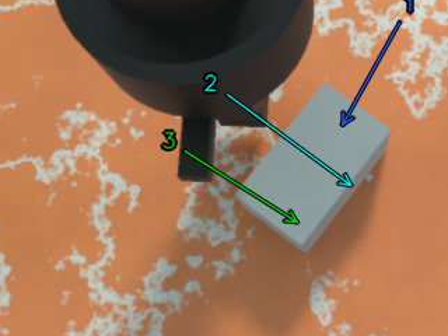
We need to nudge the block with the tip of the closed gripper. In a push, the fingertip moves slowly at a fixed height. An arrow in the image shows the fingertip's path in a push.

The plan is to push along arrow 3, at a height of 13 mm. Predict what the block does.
It slides, and turns counterclockwise by about 50° (seen from above).
